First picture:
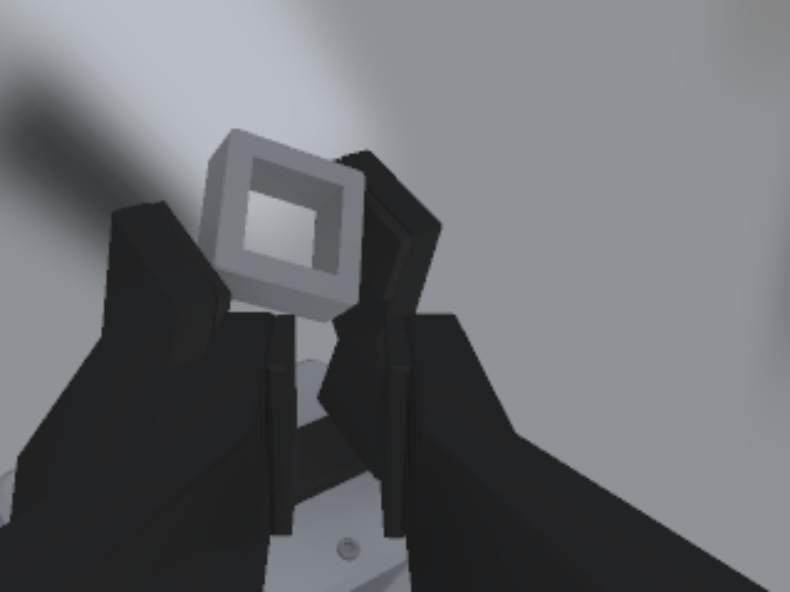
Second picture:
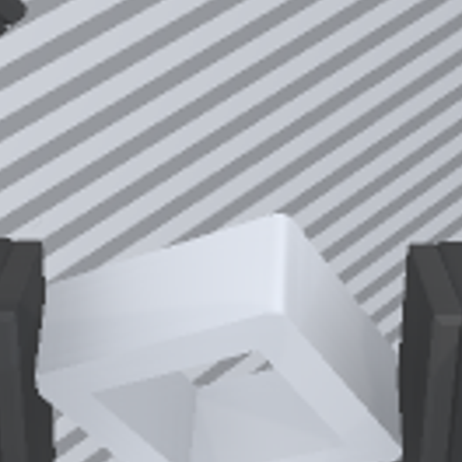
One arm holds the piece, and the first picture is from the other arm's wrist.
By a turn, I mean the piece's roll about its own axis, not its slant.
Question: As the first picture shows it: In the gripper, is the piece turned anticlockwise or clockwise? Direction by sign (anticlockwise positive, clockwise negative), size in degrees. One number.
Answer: -30
